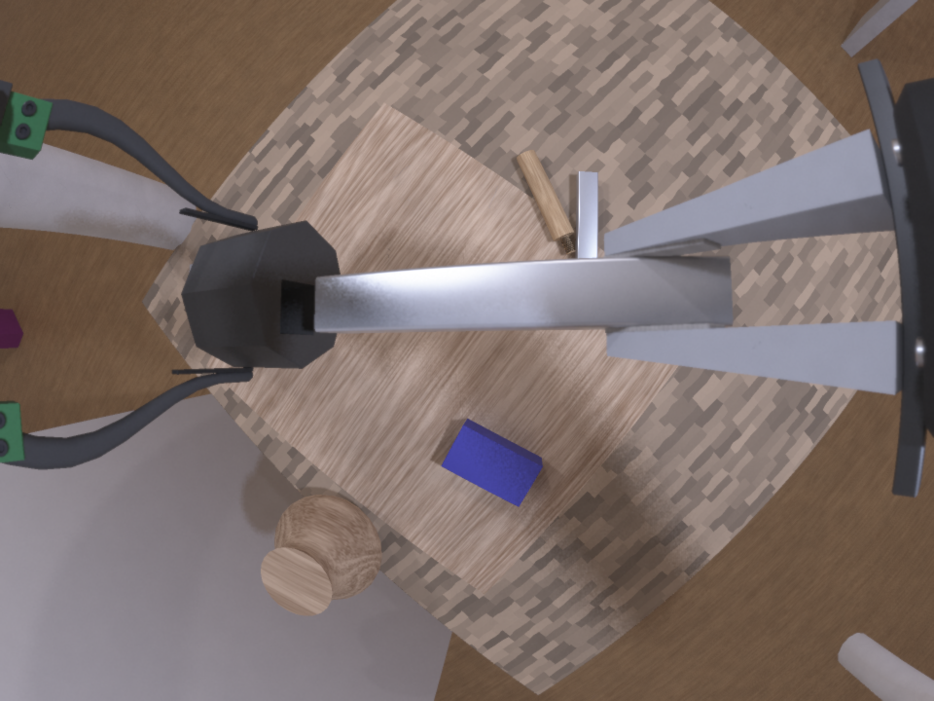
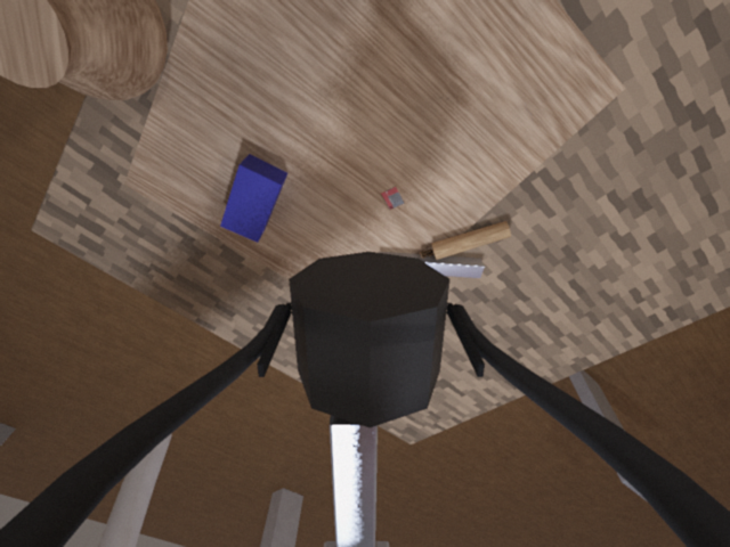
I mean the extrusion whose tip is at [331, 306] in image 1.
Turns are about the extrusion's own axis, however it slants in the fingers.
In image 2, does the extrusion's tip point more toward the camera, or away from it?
Toward
